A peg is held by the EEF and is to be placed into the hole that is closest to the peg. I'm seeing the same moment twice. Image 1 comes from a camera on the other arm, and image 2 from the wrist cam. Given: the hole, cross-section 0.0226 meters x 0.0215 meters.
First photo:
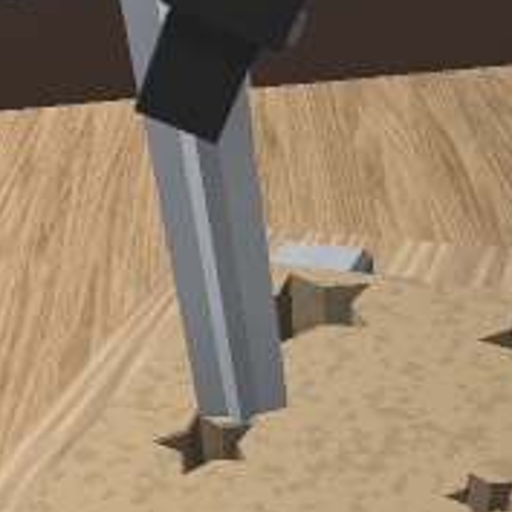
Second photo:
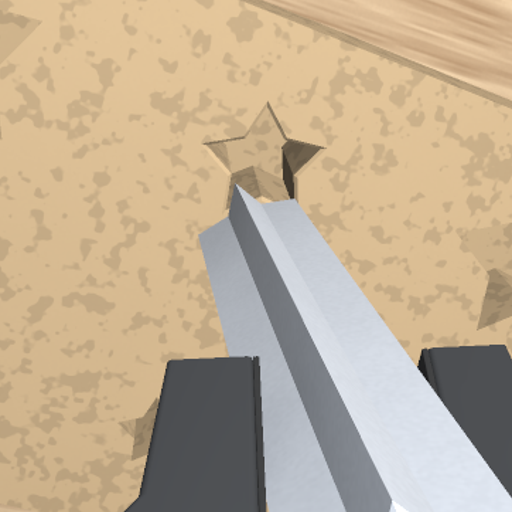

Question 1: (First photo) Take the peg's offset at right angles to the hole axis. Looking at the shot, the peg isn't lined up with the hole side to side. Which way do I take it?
Left
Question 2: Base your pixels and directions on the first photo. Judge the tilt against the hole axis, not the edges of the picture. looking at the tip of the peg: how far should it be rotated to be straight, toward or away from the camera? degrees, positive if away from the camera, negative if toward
+4°
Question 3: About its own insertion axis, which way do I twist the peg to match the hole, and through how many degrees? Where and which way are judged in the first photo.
Clockwise, through 21 degrees.
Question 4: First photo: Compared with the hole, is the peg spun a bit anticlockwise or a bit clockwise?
anticlockwise
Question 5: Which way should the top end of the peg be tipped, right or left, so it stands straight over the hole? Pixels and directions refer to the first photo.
It should be tipped right.
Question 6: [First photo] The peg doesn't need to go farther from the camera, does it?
Yes, it does.
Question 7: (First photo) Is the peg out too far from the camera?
No
